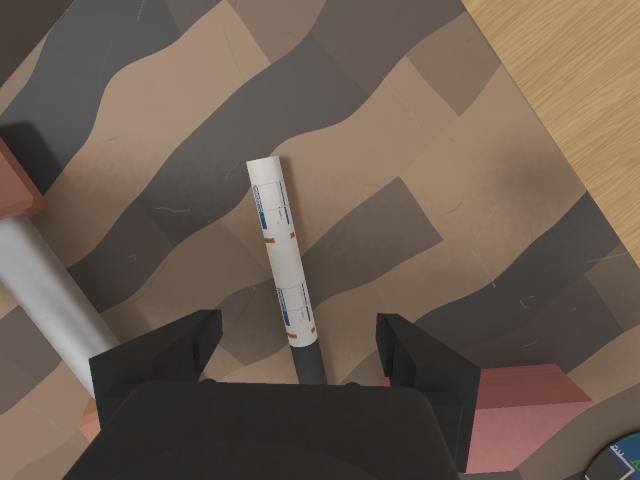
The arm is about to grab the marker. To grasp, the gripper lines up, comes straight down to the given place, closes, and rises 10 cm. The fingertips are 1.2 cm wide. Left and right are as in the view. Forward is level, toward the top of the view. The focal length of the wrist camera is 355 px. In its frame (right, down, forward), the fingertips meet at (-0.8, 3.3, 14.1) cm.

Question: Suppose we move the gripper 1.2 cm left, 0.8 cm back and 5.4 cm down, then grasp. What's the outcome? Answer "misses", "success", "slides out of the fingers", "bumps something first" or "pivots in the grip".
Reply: success

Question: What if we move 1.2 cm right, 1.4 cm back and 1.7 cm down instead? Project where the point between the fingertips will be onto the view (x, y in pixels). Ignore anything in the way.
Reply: (328, 334)

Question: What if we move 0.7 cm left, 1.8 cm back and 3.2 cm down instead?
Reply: (289, 325)

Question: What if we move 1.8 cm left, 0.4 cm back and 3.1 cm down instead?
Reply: (267, 299)

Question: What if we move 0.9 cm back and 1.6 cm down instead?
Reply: (302, 324)
